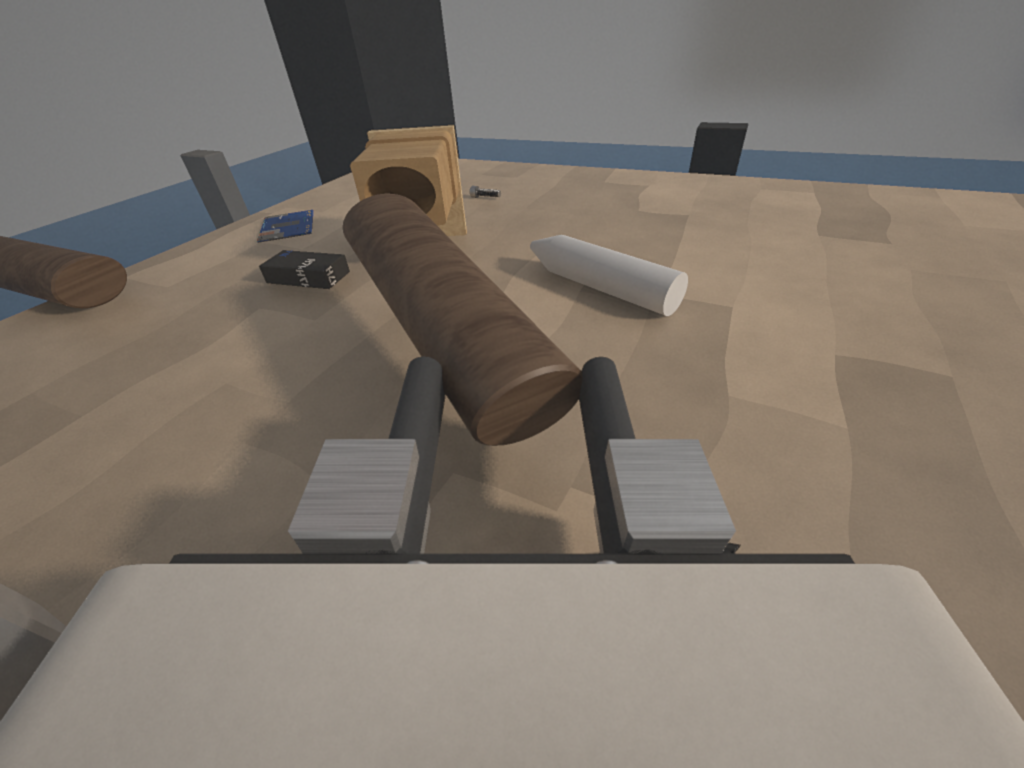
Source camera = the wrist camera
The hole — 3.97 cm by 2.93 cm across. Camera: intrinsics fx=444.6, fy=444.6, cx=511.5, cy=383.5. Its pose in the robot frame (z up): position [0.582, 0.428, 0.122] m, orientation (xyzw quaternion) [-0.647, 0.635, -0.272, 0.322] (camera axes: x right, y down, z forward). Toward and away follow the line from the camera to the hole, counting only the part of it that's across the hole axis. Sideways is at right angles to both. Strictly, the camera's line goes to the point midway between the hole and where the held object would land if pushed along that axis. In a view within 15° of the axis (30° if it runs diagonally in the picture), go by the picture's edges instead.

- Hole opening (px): [400, 194]
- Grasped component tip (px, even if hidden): [382, 223]
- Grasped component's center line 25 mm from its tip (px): [400, 245]
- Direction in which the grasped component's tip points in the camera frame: [-0.49, -0.61, 0.62]
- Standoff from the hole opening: 42.9 mm
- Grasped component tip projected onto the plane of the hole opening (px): [400, 194]
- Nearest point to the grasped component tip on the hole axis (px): [382, 223]
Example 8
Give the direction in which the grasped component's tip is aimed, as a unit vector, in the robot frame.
[0.84, 0.53, 0.10]
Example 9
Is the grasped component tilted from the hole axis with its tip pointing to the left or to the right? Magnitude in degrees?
25° left
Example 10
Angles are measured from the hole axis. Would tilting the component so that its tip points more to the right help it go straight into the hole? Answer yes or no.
yes
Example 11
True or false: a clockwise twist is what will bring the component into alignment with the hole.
False
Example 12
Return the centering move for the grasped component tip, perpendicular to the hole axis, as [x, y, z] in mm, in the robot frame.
[0.0, 0.0, -0.1]
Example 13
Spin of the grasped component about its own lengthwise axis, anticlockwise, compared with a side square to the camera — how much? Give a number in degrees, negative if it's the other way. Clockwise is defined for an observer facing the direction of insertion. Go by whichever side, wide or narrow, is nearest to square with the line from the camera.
-28
